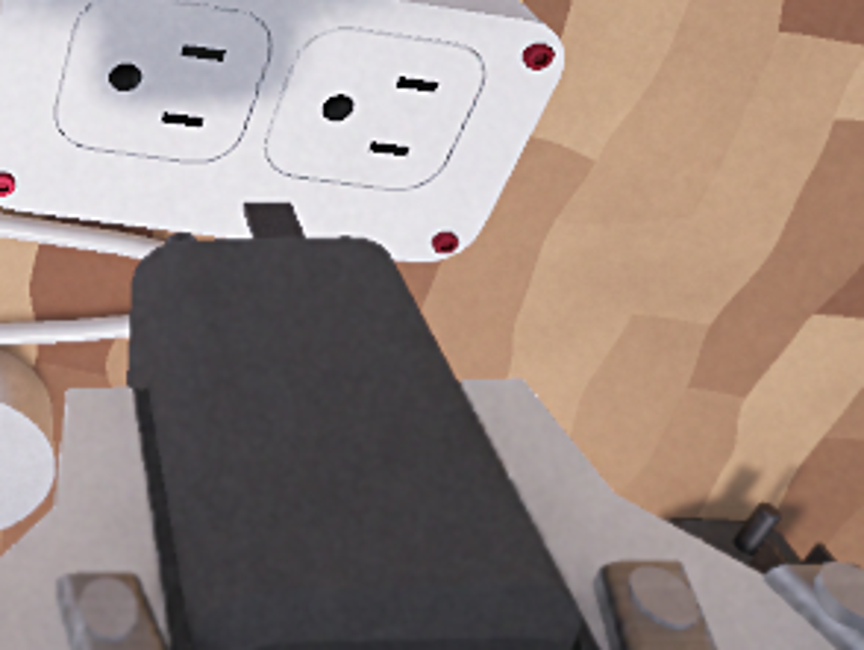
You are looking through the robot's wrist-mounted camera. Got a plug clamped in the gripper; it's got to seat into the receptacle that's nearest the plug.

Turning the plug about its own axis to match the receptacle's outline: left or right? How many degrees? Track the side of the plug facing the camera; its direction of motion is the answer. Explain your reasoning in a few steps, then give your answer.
Across its tip, its midline runs from (163, 243) to (283, 240)
Matched to the receptacle, that would run from (165, 234) to (280, 249)
So it's rolled about 11° left
Answer: Right, 11°
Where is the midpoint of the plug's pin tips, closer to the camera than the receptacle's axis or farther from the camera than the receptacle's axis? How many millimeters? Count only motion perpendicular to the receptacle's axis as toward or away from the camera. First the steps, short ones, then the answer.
Tip at (223, 241), receptacle at (161, 82)
Gap along the axis ≈ 27.4 mm
Pushed straight in, it lands at (187, 126)
Its miss has a component of 49.0 px farther from the camera
Scale that way ≈ 5.17 px/mm
Offset = 49.0 / 5.17 = 9.5 mm
Answer: Farther, 9.5 mm
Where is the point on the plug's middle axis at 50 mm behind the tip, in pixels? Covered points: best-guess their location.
(343, 627)
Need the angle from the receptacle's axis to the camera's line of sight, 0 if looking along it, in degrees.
33°
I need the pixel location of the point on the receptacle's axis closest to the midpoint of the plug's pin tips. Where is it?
(193, 193)
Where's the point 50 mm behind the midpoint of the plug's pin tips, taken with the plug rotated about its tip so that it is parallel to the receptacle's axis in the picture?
(343, 627)
